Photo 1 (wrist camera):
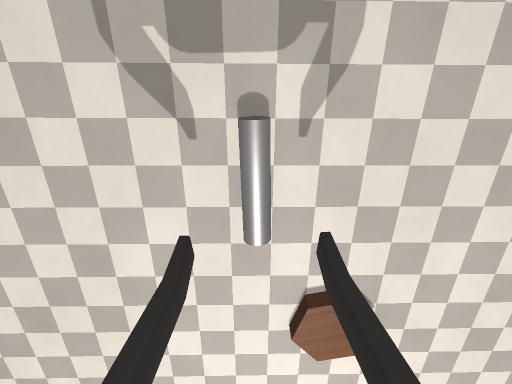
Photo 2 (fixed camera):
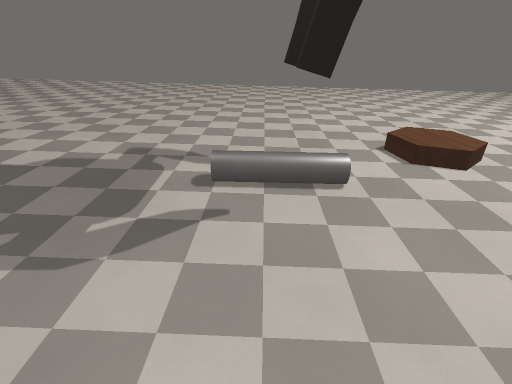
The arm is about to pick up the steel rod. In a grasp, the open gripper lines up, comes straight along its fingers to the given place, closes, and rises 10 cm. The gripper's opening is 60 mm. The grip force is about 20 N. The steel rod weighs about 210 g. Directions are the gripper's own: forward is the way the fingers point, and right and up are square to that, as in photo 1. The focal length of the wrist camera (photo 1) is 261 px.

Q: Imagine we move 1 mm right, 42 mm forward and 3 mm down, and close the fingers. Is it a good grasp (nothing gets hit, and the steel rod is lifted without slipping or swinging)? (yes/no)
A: no

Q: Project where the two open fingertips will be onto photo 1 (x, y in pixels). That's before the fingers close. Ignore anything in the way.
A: [207, 197] and [305, 195]

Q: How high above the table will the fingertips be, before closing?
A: 28 mm
